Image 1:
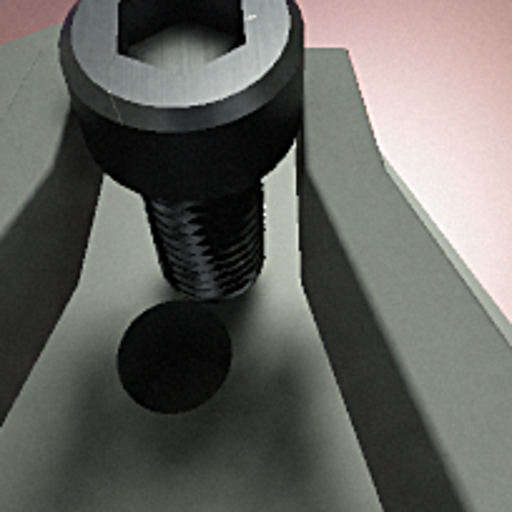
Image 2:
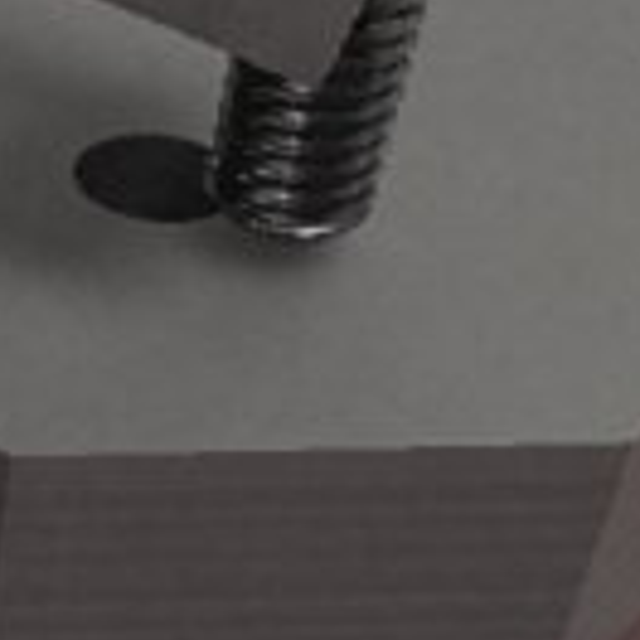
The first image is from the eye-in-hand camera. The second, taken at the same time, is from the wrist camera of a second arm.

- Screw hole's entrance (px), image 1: (174, 354)
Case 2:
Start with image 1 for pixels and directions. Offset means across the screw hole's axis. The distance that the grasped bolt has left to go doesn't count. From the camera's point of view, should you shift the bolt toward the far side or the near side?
The near side
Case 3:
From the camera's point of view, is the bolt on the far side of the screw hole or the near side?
The far side
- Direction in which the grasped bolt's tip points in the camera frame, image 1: [0.01, 0.63, 0.78]
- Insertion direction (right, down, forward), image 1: [0.03, 0.62, 0.79]
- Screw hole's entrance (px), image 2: (158, 177)
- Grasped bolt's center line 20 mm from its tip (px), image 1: (202, 182)
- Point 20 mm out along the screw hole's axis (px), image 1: (154, 294)
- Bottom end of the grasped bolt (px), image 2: (287, 196)
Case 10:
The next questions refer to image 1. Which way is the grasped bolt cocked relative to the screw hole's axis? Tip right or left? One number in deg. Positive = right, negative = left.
-1
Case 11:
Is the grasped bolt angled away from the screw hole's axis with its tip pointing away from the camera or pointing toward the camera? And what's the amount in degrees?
0°
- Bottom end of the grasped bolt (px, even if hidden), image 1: (212, 256)
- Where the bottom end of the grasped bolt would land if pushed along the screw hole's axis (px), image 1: (215, 268)
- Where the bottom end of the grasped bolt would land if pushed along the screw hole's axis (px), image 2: (278, 235)
